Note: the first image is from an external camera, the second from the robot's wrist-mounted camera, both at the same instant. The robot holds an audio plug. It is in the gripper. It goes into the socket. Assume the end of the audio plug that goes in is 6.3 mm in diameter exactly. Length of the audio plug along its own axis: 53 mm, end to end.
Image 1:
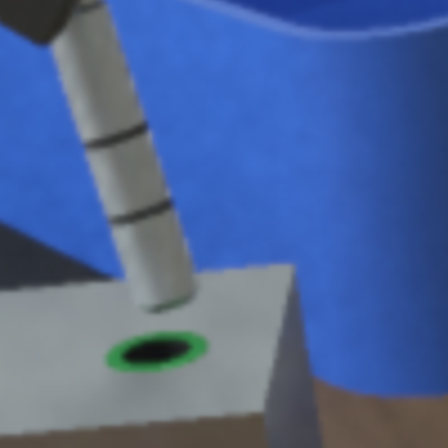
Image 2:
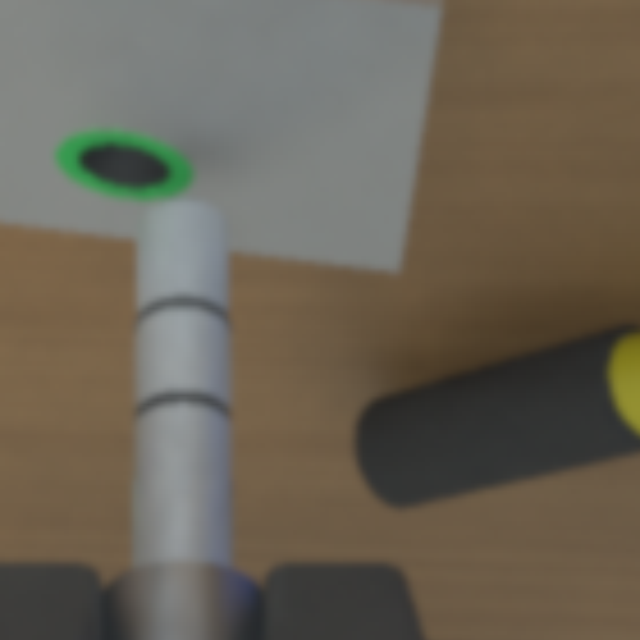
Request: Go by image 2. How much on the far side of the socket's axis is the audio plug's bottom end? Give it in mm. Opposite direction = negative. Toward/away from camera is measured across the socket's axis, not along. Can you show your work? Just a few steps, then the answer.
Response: Image 2: tip at (182, 216), socket at (124, 166)
Image 1: tip at (171, 305), socket at (156, 351)
Let g be the gap along the axis, d the offset away from image 2's camera, and s the offset to the right in image 2
s ≈ 4.6 mm
In image 2 it looks 2.7 mm out along the axis: 0.89 g + 0.46 d - 0.01 s = 2.7
In image 1 it looks 2.1 mm across the axis (right is positive): 0.96 d + 0.28 s = 2.1
Solving: g = 2.6 mm, d = 0.8 mm
Final answer: +0.8
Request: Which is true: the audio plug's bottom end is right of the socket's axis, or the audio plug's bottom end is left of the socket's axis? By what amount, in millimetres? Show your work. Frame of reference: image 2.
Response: Tip at (182, 216), socket at (124, 166)
Gap along the axis ≈ 2.7 mm
Pushed straight in, it lands at (188, 182)
Its miss has a component of 65.9 px right
Scale that way ≈ 14.23 px/mm
Offset = 65.9 / 14.23 = 4.6 mm
Final answer: 4.6 mm right
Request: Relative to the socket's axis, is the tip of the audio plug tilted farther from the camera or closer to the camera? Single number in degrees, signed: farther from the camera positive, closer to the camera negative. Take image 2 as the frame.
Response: +11
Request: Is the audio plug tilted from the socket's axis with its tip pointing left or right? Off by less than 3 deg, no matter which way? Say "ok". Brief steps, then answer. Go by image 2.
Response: Tip at (182, 216)
30 mm back along its center line: (182, 599)
If it were straight, that would be at (114, 626)
The difference has a component of 60.7 px right
At about 15.73 px/mm, that's 60.7 / 15.73 = 3.9 mm
Its back end leans asin(3.9 / 30) = 7° that way, so its tip points left
Final answer: Left
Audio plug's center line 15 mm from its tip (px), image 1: (121, 154)
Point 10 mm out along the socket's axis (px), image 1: (140, 251)
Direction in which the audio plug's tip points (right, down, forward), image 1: [0.31, 0.95, 0.04]
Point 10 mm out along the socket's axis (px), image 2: (101, 294)
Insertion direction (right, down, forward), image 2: [0.15, -0.91, 0.39]
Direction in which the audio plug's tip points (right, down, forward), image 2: [0.00, -0.83, 0.55]
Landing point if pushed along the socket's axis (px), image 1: (175, 332)
